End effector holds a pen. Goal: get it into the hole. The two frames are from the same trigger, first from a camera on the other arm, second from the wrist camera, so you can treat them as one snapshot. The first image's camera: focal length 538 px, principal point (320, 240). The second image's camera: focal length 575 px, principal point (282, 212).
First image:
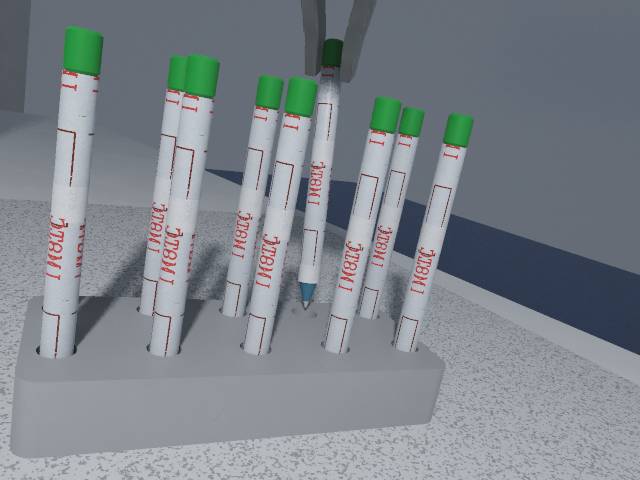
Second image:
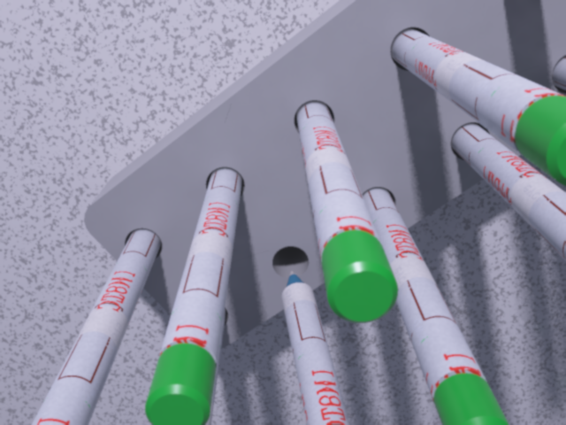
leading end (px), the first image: (305, 307)
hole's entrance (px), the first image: (304, 312)
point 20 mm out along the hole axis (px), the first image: (311, 275)
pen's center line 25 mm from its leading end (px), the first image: (310, 258)
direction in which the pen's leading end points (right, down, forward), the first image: [-0.11, 0.99, 0.08]
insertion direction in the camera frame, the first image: [-0.19, 0.96, 0.23]
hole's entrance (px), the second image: (290, 262)
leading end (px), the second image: (291, 272)
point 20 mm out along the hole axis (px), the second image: (292, 291)
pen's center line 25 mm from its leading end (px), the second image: (303, 319)
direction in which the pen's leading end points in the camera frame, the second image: [-0.13, -0.51, 0.85]
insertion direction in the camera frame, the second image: [-0.02, -0.39, 0.92]
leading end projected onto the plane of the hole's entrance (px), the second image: (291, 269)
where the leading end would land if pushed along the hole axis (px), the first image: (304, 310)

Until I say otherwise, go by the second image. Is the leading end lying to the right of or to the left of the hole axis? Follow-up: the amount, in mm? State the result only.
0.3 mm right

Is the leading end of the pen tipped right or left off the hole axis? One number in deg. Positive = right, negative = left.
-6

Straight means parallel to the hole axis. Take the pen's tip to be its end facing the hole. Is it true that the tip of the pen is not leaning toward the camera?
No

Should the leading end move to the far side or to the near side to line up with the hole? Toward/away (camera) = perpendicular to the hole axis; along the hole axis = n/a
near side

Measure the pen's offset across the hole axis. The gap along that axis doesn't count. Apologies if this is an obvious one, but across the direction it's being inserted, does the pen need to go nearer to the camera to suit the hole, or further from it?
nearer
